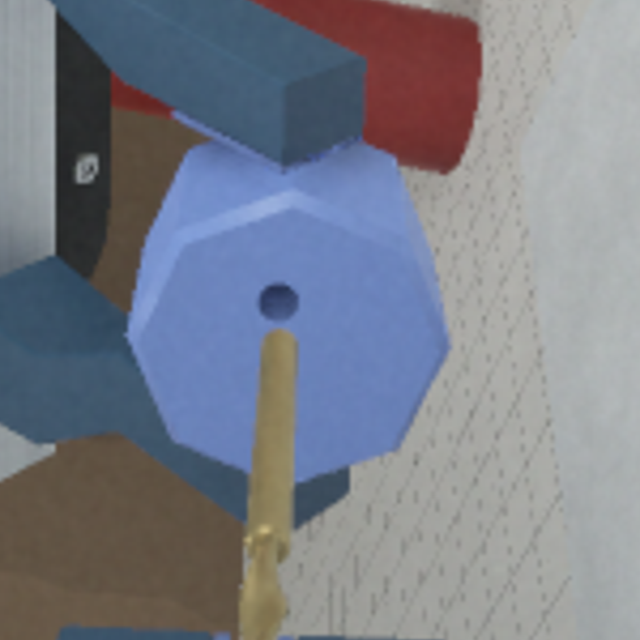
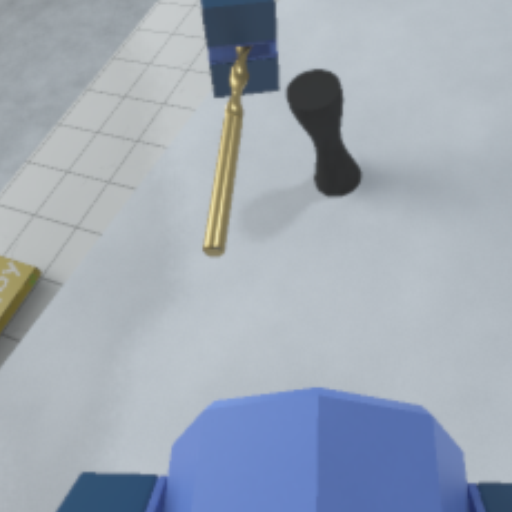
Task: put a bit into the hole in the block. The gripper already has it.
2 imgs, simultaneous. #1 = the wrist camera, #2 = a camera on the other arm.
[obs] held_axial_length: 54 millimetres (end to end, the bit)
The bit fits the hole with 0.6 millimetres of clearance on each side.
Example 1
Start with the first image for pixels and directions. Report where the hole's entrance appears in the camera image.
(278, 303)
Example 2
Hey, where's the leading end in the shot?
(280, 343)
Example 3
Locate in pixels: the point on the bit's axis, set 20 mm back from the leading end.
(270, 505)
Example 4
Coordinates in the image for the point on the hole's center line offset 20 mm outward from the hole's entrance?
(277, 423)
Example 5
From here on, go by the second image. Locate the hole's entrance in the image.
(274, 432)
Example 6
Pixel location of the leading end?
(213, 253)
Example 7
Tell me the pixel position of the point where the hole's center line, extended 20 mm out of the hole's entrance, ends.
(282, 278)
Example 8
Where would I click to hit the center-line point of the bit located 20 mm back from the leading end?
(230, 141)
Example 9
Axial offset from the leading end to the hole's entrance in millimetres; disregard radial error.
23.6 mm
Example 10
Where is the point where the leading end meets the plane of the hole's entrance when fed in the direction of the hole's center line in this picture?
(189, 430)
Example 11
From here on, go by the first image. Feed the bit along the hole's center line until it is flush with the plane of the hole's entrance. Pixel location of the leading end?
(281, 213)
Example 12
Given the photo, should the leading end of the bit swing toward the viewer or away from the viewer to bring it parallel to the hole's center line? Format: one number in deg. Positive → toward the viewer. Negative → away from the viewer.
-1.2
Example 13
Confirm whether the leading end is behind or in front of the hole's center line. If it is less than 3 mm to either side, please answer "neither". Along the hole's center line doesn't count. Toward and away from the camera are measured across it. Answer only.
in front
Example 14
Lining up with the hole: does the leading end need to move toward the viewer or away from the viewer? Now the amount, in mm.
10.4 mm away
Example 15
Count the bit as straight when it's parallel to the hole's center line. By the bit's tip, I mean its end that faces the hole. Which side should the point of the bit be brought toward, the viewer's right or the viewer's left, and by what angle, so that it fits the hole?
The viewer's left, 1.9°
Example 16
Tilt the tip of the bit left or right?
Left
